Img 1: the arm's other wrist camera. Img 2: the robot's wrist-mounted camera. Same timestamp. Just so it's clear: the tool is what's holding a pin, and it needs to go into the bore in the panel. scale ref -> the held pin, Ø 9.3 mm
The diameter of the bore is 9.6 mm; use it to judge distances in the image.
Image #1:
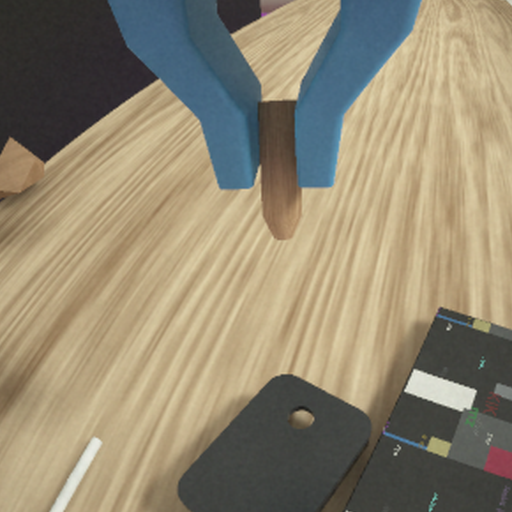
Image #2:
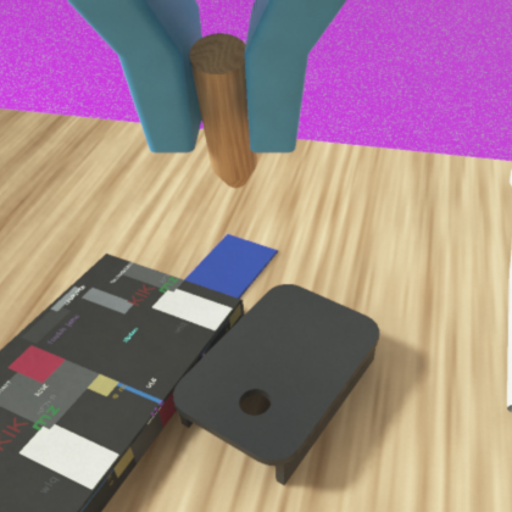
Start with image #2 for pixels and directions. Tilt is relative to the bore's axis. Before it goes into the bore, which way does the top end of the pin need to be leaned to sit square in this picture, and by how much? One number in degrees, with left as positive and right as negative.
-2°
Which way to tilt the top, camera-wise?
Away from the camera.
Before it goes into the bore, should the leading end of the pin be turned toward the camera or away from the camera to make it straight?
toward
